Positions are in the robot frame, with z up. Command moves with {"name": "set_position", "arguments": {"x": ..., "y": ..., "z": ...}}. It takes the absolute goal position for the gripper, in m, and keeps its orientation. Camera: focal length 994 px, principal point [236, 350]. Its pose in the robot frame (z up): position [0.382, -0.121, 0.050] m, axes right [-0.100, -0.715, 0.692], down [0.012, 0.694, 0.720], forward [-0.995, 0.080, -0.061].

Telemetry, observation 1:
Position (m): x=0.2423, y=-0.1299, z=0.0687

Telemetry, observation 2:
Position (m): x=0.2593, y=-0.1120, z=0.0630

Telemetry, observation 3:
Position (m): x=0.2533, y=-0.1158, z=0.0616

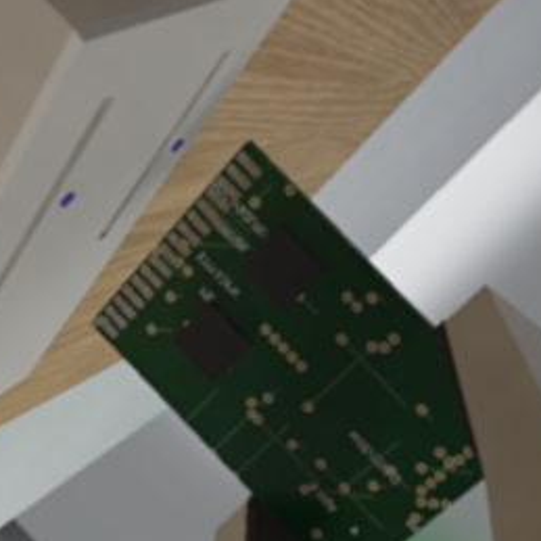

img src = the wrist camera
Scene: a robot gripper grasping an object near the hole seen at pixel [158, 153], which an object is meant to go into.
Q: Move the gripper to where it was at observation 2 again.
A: {"name": "set_position", "arguments": {"x": 0.2593, "y": -0.1120, "z": 0.0630}}

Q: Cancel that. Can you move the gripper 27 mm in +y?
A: {"name": "set_position", "arguments": {"x": 0.2533, "y": -0.0888, "z": 0.0616}}
